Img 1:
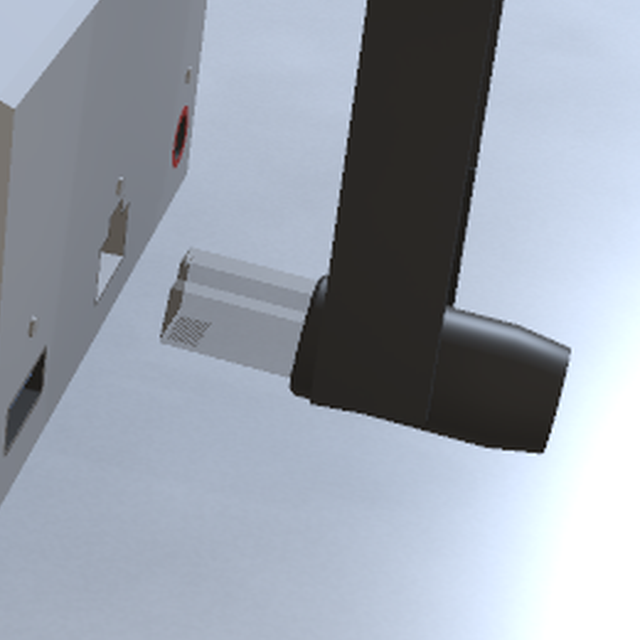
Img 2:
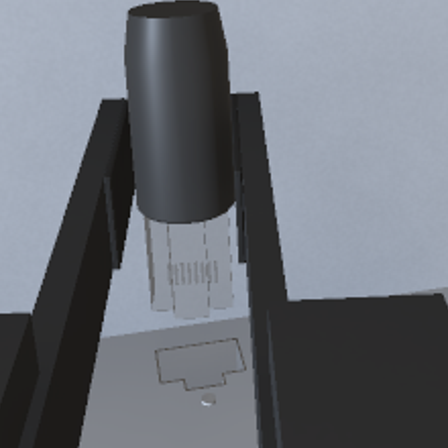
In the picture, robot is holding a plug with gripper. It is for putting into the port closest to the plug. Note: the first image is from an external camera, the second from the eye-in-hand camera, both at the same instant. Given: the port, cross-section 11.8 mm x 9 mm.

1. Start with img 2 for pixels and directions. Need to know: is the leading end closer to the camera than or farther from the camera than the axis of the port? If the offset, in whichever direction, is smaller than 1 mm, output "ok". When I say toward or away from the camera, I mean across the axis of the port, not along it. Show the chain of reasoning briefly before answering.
Img 2: leading end at [193, 298], port at [199, 360]
Img 1: leading end at [175, 298], port at [112, 253]
Let g be the gap along the axis, d the offset away from img 2's camera, and s the offset to the right in img 2
s ≈ -0.4 mm
In img 2 it looks 8.6 mm out along the axis: 0.78 g + 0.62 d = 8.6
In img 1 it looks 3.6 mm across the axis (down is positive): 0.92 d + 0.39 s = 3.6
Solving: g = 7.8 mm, d = 4.1 mm
Answer: farther
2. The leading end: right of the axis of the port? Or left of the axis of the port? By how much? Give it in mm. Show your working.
Leading end at [193, 298], port at [199, 360]
Gap along the axis ≈ 7.8 mm
Pushed straight in, it lands at [196, 342]
Its miss has a component of 2.5 px left
Scale that way ≈ 6.81 px/mm
Offset = 2.5 / 6.81 = 0.4 mm
Answer: left, 0.4 mm
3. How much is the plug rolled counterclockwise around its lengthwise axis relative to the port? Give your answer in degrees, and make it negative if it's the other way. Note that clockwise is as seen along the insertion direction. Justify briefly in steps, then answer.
Across its leading end, its midline runs from [153, 300] to [232, 296]
Matched to the port, that would run from [153, 303] to [232, 292]
So it's rolled about 9° clockwise
Answer: -9
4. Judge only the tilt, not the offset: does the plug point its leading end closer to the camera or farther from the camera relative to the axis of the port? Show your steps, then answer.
If it were straight, the plug would be seen about 56° from end-on
It's seen about 59° from end-on
Its rear end leans 59 - 56 = 3° farther from the camera, so its leading end points closer to the camera
Answer: closer
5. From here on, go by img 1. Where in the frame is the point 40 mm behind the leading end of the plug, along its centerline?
[527, 393]
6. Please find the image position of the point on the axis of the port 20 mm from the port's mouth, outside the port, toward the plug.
[286, 288]
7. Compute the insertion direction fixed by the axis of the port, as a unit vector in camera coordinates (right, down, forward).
[-0.96, -0.20, 0.19]
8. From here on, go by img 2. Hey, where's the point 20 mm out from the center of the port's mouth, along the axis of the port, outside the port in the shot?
[191, 238]
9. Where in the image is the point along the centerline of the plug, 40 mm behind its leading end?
[174, 32]
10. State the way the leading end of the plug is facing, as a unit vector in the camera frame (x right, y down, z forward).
[0.05, 0.97, 0.25]
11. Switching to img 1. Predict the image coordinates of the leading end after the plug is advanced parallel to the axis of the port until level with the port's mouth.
[108, 284]
